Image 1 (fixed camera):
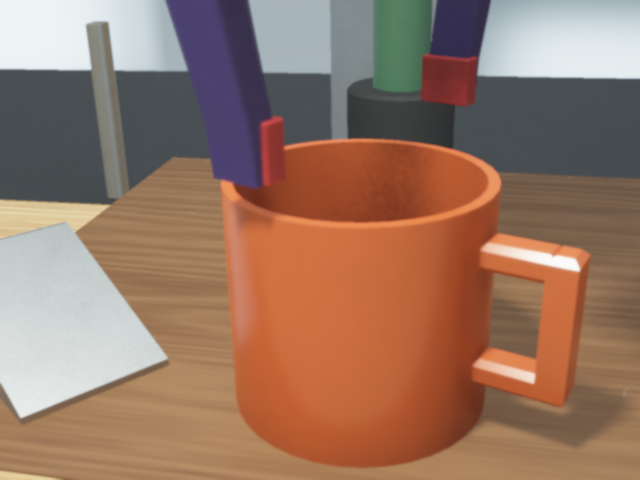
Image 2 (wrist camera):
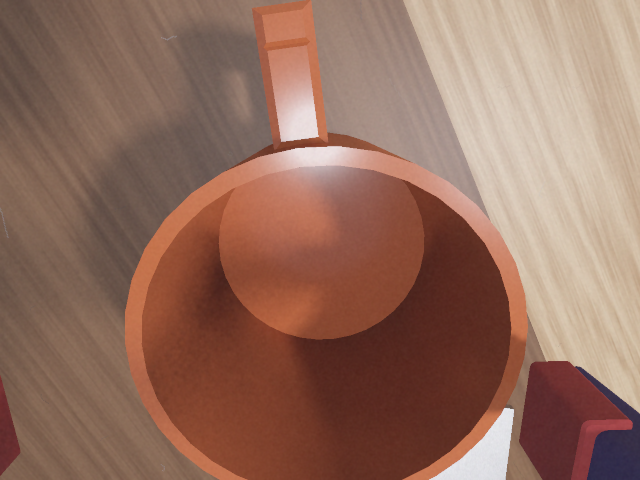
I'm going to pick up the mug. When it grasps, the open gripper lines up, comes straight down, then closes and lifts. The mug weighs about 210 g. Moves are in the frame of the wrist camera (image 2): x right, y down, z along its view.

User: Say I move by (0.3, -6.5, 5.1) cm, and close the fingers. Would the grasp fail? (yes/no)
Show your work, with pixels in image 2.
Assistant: Open fingertips: (141, 142) and (455, 138)
Their height above the table: 2.1 cm
Way in: clear.
The fingers overlap it by 5.7 cm from their tips.
Width at the pads: 1.1 cm
Once gripped, the pads press on it head-on.
Weight: about 210 g
Center of mass: (320, 257), 3.3 cm horizontally from the middle of where it's gripped
The pads can hold that.
Answer: no

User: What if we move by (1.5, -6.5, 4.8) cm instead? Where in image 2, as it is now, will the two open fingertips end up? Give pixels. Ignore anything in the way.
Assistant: (174, 139) and (495, 134)

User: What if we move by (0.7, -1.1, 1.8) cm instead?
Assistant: (98, 334) and (516, 327)
